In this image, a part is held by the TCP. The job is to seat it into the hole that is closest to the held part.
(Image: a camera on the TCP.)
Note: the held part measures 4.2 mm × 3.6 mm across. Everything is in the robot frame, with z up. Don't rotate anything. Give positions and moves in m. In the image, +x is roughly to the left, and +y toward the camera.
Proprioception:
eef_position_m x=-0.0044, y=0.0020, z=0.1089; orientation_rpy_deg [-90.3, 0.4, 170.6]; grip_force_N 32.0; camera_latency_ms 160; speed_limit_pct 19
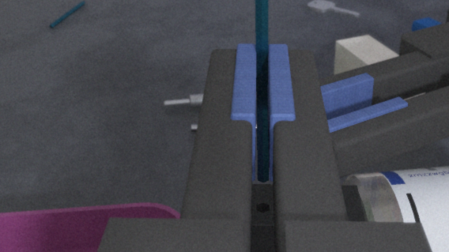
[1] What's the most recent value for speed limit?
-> 19%
